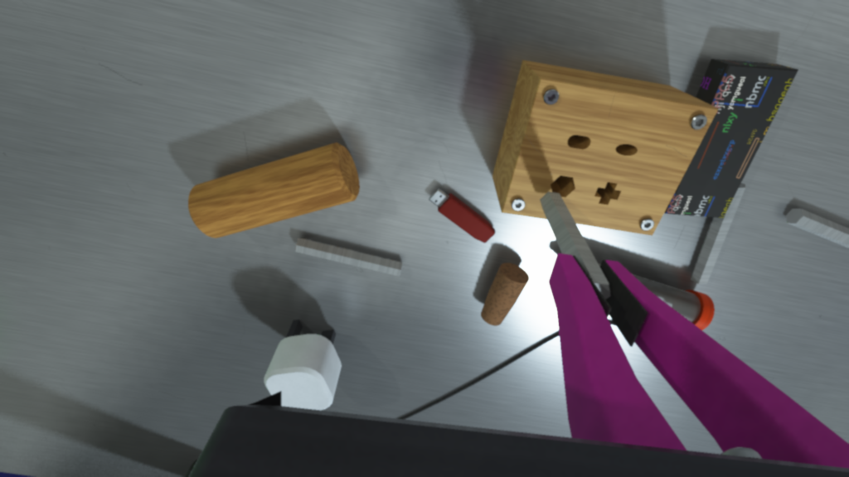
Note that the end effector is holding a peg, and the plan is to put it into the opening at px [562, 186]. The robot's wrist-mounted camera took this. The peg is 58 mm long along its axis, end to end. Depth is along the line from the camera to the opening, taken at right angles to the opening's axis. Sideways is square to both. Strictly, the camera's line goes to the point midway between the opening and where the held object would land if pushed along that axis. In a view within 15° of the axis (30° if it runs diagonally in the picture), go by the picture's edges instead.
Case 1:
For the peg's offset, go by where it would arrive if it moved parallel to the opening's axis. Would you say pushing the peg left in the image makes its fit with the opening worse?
Yes
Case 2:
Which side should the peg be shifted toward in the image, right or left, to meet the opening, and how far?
Right, 6.7 mm
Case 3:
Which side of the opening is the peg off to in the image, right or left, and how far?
Left, 6.7 mm
